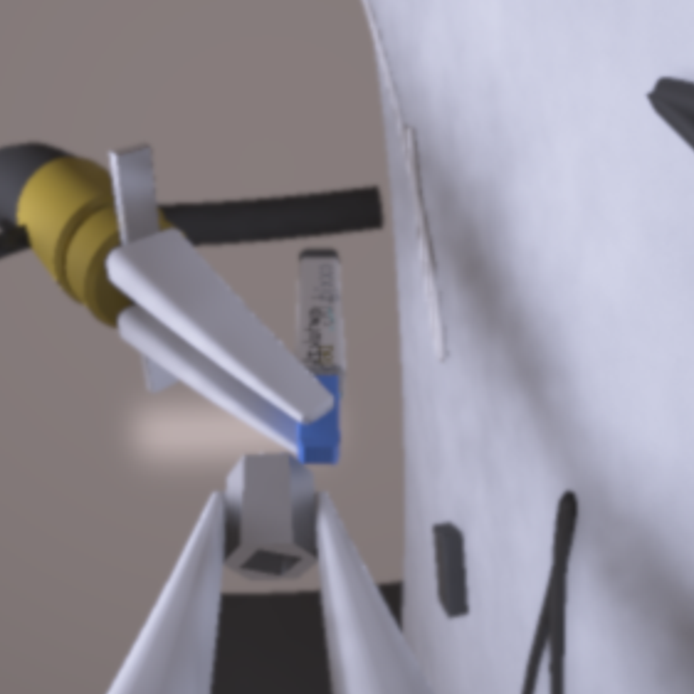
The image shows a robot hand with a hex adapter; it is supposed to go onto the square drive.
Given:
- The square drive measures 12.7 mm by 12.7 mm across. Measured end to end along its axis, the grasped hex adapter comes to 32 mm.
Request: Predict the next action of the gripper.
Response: Swing the hex adapter's tail end 4° to the left, pivoting on its leading end. Roll it 26° anticlockwise, as seen from its tail end. Shift the hex adapter 14.2 mm to the right and 7.4 mm toward the viewer. Then slide it straight on.

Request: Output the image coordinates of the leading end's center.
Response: (270,474)

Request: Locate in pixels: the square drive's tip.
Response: (318,455)

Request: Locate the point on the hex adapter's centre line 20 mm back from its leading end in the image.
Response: (270,528)

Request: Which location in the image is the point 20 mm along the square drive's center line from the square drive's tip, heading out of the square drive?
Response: (317,509)

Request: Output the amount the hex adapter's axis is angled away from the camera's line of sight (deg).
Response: 54

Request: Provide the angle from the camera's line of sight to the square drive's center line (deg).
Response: 51

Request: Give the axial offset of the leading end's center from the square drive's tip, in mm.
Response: 2.7

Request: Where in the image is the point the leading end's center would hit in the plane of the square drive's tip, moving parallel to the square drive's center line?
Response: (270,468)

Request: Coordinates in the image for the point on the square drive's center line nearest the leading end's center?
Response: (318,462)
